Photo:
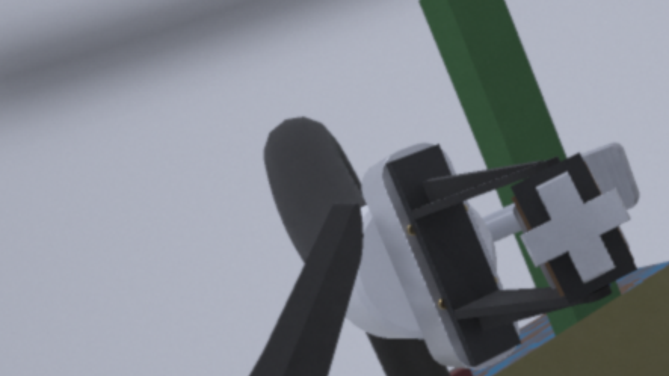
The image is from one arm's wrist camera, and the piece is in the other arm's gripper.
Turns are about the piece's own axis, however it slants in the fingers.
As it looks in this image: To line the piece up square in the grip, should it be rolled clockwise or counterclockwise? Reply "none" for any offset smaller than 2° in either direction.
Clockwise
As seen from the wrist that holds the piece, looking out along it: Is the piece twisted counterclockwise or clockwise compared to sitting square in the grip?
Clockwise
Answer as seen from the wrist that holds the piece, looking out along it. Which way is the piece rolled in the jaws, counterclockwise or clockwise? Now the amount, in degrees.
5° clockwise
